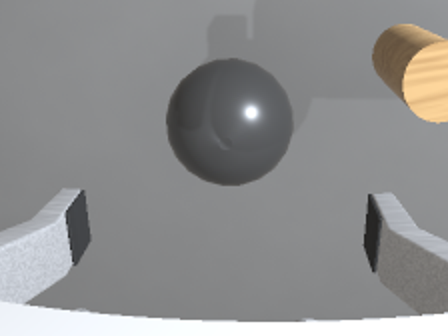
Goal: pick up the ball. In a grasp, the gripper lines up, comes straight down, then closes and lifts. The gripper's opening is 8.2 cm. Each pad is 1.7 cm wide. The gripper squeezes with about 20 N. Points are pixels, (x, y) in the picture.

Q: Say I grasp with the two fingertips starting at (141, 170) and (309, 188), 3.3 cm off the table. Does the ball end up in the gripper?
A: No
